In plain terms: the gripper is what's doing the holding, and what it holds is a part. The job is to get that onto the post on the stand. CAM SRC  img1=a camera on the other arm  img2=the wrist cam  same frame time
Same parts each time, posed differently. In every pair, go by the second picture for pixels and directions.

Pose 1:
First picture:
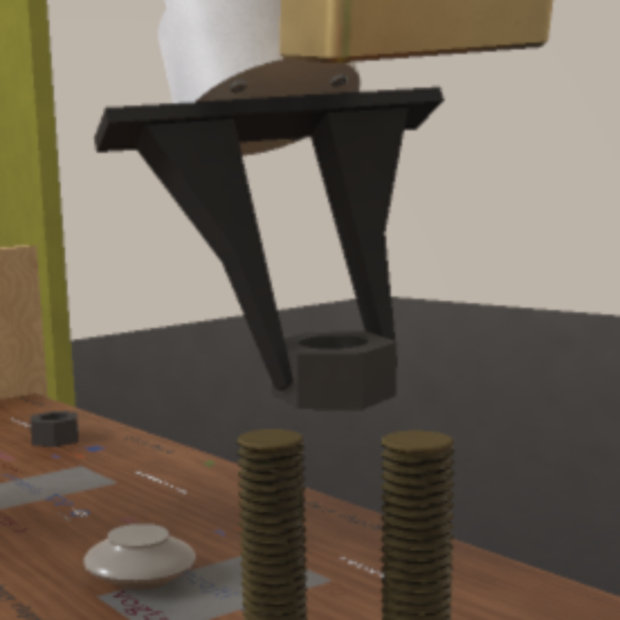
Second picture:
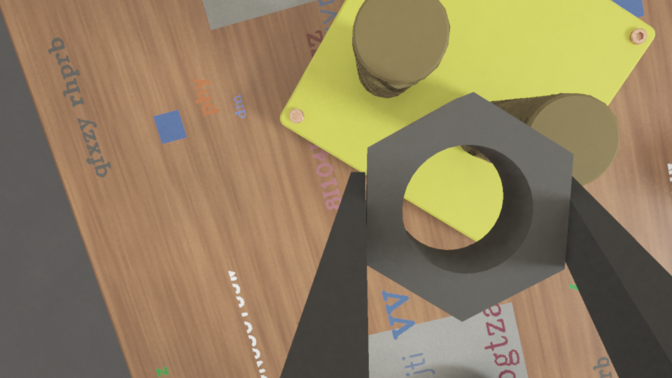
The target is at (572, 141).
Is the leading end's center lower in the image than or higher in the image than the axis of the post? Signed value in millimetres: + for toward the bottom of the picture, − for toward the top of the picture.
18.4
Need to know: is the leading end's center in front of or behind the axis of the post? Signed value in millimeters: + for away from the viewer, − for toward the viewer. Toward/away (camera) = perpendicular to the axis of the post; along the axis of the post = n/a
-20.9
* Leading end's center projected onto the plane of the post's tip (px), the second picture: (443, 191)
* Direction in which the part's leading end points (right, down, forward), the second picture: [0.02, -0.13, 0.99]

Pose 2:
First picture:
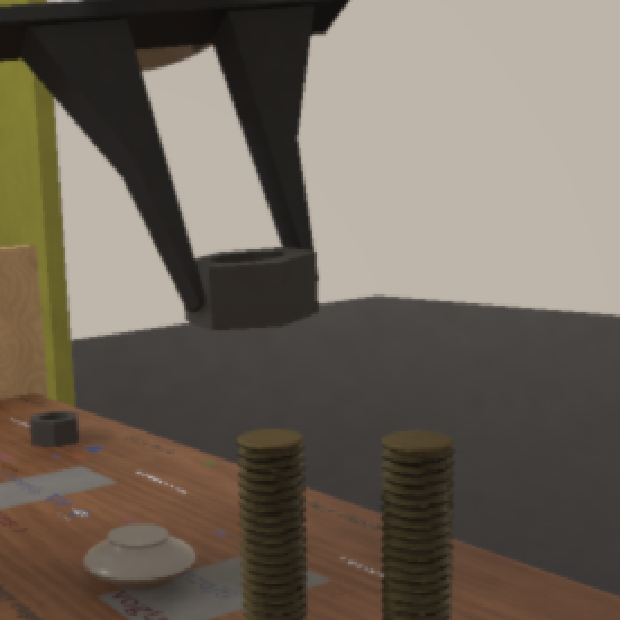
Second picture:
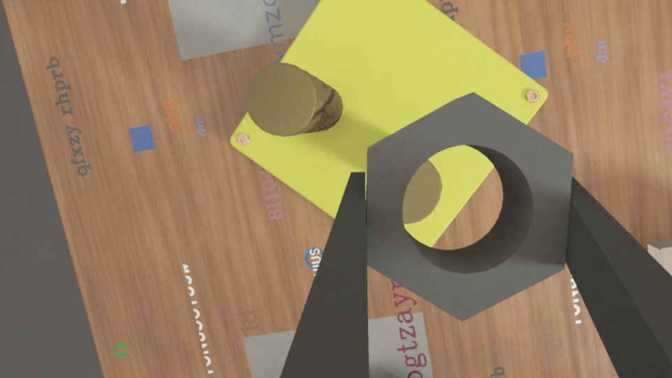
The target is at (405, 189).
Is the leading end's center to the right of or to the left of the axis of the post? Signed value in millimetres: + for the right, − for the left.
7.0
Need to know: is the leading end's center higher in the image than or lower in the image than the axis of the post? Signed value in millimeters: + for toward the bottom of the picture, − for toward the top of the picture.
-3.6
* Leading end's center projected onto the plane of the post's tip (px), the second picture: (432, 176)
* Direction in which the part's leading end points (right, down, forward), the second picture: [0.02, -0.13, 0.99]

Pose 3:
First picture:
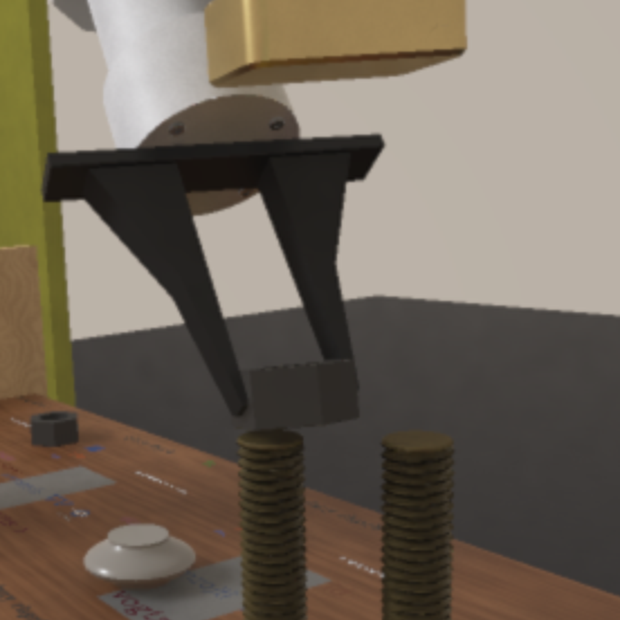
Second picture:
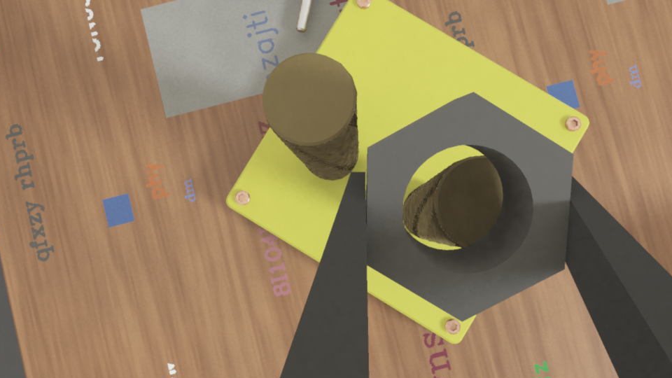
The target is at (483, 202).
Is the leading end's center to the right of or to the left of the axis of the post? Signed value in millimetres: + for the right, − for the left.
-7.4
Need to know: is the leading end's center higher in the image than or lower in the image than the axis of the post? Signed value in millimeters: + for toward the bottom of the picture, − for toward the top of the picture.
-0.9
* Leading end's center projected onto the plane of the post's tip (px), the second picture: (445, 198)
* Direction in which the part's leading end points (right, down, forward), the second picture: [0.02, -0.13, 0.99]

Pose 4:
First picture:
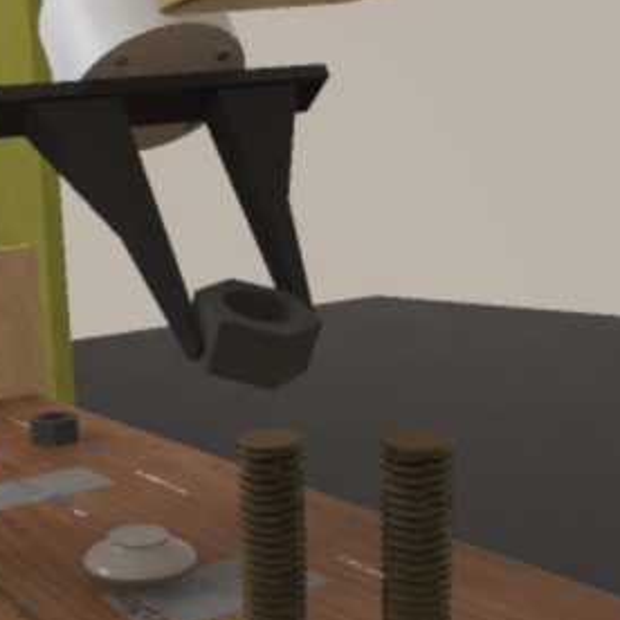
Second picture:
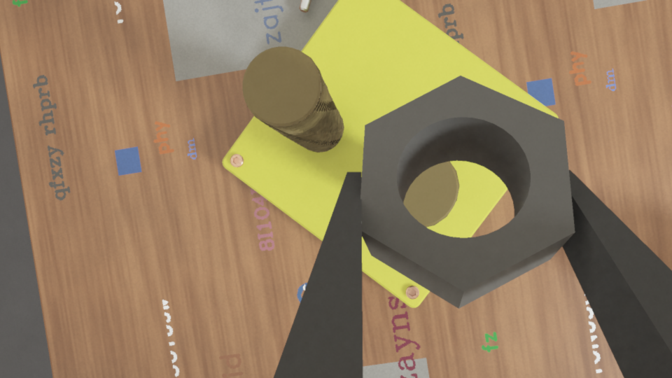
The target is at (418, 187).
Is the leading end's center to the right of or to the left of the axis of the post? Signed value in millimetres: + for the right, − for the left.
5.5
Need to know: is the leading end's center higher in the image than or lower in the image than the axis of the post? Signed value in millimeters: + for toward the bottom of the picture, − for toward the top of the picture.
4.6
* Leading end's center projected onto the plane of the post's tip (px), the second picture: (441, 206)
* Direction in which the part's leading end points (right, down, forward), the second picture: [0.15, 0.35, 0.92]
